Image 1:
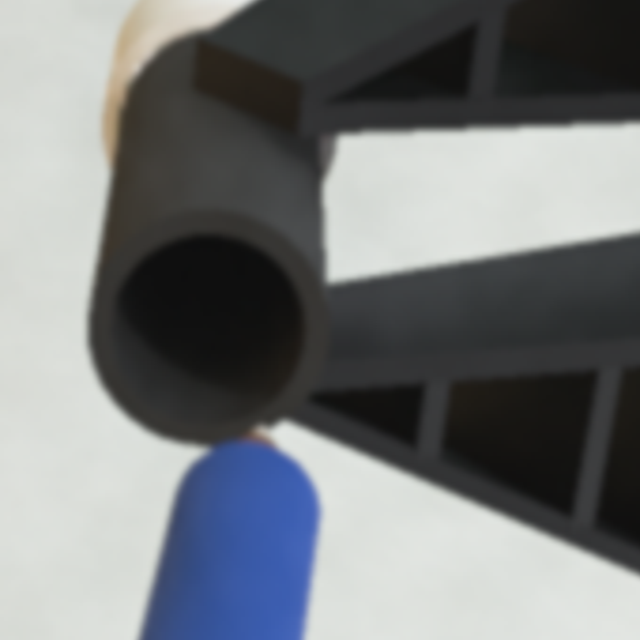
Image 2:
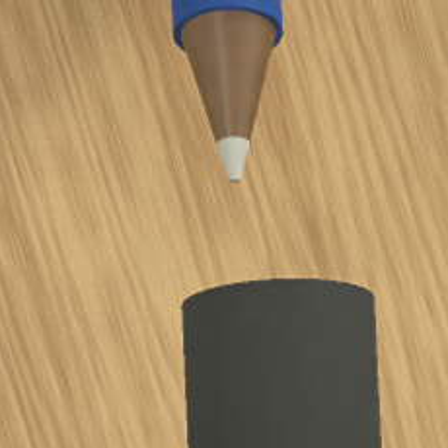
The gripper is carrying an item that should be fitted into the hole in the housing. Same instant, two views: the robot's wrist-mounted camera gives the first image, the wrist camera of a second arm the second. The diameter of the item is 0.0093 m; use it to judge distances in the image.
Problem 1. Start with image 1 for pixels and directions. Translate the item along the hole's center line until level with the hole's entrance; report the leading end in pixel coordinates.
(262, 381)

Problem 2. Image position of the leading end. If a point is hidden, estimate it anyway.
(261, 434)

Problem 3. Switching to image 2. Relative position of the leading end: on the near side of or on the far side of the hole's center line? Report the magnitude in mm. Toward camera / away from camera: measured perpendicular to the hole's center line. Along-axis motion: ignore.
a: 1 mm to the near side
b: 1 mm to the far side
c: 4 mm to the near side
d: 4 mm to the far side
c

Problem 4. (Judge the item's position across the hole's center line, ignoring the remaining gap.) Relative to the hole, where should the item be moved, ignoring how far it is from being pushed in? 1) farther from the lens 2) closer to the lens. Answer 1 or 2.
1

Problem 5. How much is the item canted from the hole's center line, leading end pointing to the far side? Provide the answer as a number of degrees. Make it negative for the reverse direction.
-4

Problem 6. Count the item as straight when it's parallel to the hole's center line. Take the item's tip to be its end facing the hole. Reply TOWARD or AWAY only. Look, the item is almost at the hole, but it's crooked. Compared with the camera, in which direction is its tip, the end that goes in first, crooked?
TOWARD

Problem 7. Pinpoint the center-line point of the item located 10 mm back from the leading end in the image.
(229, 65)

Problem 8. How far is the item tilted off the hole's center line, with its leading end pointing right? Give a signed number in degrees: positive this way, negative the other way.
0

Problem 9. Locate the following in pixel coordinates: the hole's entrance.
(278, 303)

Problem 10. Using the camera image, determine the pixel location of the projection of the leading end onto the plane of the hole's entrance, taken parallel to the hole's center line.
(239, 293)

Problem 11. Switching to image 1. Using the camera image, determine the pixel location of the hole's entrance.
(207, 331)

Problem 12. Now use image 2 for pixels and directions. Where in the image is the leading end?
(234, 180)

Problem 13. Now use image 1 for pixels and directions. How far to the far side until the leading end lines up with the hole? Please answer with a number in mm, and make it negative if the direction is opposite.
-3

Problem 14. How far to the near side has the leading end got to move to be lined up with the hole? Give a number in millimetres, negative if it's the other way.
3
